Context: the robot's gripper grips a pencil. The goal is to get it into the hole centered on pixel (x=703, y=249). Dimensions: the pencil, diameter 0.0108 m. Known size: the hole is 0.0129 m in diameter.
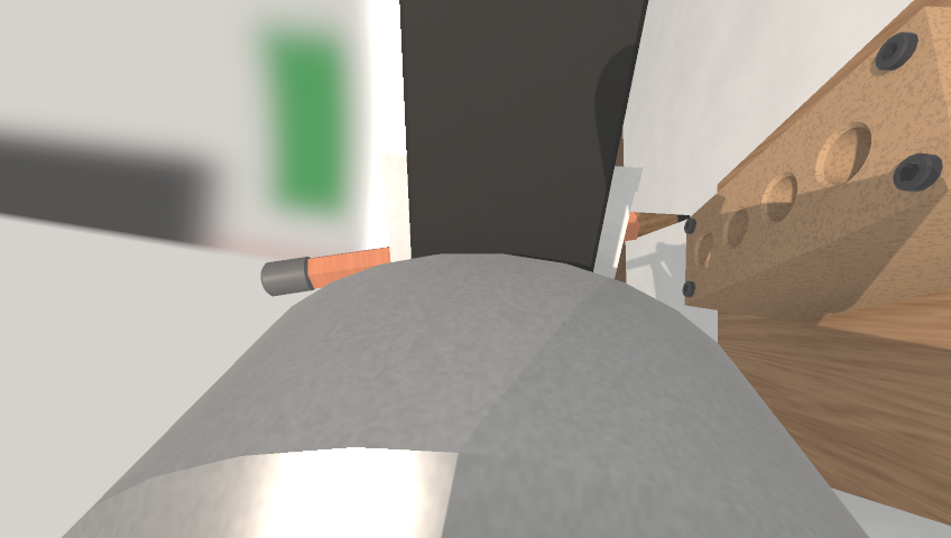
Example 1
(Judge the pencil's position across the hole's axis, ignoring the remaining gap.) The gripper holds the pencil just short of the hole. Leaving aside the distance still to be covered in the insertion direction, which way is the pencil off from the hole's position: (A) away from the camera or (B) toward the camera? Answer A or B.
B

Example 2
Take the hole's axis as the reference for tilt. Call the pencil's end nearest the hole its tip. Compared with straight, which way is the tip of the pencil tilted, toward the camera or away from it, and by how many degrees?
Away from the camera, 15°

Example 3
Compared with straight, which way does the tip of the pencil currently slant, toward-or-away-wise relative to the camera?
Away from the camera

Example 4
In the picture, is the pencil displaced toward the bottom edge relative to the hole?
No

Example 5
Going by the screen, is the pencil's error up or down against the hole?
The error is up on the screen.

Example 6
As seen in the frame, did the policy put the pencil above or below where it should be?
Above

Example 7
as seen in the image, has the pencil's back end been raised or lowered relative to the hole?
it's been lowered.

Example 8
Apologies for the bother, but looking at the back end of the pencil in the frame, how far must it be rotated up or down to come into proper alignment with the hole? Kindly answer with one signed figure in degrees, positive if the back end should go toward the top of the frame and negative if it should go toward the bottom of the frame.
+15°

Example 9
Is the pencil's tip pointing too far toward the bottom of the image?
No
